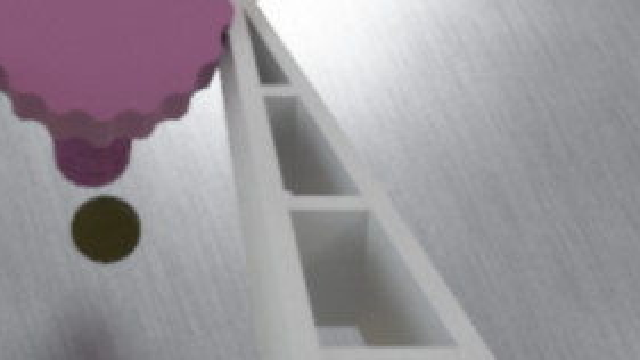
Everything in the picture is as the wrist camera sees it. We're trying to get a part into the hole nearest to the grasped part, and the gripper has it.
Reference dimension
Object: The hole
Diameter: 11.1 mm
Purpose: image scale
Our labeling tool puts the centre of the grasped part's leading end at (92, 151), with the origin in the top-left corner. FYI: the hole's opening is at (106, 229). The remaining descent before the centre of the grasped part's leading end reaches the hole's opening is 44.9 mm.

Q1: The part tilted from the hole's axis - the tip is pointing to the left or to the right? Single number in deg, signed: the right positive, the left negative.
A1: -0.8

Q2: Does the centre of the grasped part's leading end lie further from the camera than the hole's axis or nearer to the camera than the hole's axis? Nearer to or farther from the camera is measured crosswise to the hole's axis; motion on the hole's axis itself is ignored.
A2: nearer

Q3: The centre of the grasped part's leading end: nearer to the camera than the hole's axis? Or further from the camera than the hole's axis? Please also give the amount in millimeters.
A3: 4.8 mm nearer

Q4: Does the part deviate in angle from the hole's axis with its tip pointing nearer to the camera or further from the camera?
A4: further

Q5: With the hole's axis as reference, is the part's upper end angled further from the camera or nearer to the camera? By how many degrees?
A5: 5.8° nearer

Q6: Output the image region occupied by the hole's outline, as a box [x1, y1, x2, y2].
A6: [70, 195, 141, 263]

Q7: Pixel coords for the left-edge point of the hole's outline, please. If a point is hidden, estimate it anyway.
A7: (70, 228)

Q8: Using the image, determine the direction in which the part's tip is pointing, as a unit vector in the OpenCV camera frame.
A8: [-0.02, 0.39, 0.92]

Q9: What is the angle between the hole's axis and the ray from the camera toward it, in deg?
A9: 18.3

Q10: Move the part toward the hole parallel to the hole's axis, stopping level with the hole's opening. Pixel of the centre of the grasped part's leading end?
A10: (90, 258)

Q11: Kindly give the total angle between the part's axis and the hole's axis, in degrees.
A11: 5.9
